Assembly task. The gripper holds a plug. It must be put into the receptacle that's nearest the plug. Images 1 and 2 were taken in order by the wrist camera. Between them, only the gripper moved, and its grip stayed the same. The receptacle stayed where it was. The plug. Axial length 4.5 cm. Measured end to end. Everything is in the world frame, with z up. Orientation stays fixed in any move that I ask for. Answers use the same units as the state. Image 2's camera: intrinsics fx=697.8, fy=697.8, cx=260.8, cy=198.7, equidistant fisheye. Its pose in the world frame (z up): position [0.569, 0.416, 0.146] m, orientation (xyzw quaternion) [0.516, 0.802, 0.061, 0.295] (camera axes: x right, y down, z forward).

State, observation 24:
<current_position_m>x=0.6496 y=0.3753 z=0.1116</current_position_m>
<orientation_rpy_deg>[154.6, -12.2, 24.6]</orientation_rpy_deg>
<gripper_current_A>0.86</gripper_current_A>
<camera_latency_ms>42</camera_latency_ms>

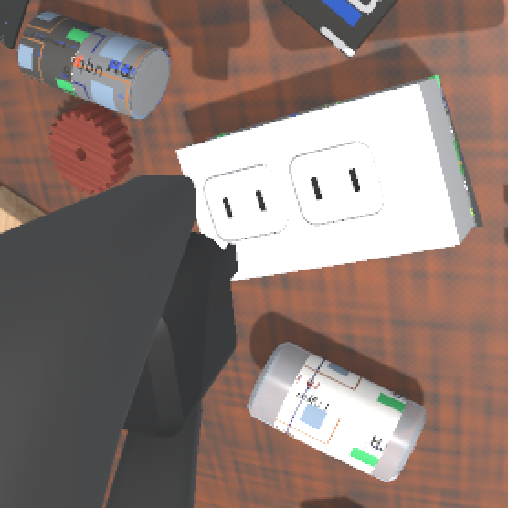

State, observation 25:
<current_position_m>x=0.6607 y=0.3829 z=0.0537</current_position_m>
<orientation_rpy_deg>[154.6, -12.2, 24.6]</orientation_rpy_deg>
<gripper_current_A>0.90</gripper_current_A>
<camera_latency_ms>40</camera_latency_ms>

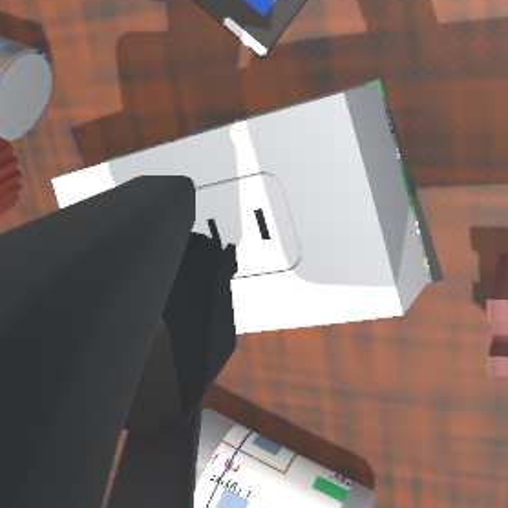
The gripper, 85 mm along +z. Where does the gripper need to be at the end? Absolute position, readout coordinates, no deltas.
x=0.6607 y=0.3829 z=0.1387
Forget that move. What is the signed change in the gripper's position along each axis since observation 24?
x=0.0111 y=0.0076 z=-0.0579
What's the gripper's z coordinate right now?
0.0537
